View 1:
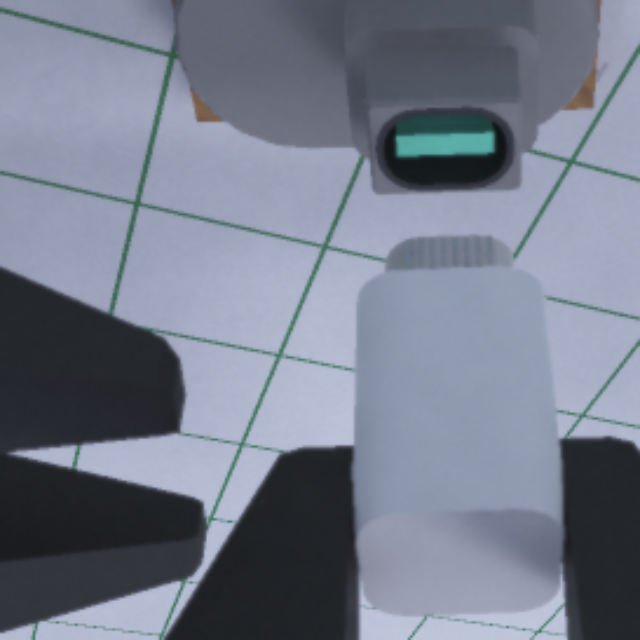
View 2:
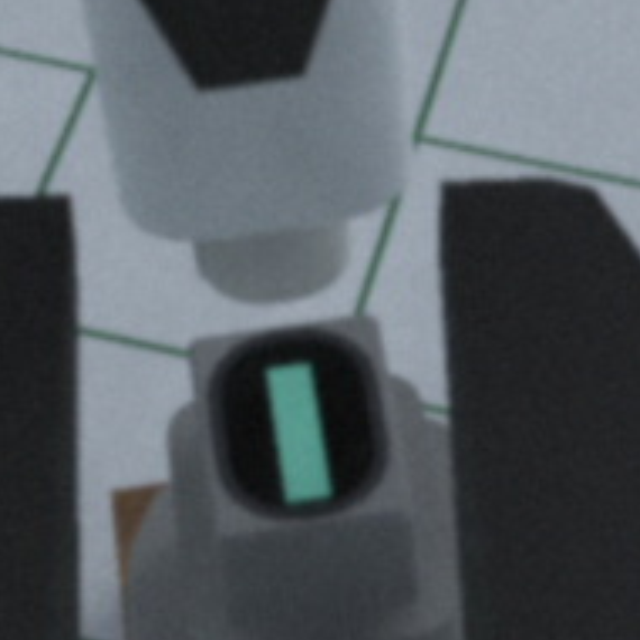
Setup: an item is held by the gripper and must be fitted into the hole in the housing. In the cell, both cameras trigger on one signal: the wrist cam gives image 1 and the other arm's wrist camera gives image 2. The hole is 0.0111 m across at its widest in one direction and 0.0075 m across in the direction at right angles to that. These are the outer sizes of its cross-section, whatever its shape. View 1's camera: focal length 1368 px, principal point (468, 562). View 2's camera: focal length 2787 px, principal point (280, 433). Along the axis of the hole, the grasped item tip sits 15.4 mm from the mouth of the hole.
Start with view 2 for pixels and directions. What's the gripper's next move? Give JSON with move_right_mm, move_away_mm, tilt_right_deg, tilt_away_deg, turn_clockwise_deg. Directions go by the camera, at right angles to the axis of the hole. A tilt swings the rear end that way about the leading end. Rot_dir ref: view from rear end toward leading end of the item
{"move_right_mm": 0.1, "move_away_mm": 0.0, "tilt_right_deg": 0, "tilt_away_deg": 0, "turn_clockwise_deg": 0}
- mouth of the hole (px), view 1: (445, 150)
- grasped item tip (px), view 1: (449, 267)
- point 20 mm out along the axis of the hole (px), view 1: (450, 306)
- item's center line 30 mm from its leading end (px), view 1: (460, 559)
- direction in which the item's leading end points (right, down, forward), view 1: [-0.03, -0.81, 0.58]
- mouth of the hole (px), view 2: (297, 421)
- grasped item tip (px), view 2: (269, 220)
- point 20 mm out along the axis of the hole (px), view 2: (262, 152)
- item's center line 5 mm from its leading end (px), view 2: (260, 146)
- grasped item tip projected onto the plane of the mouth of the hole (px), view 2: (295, 421)
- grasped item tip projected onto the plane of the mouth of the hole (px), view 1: (445, 149)
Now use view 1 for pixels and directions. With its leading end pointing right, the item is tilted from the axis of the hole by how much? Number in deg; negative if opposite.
0
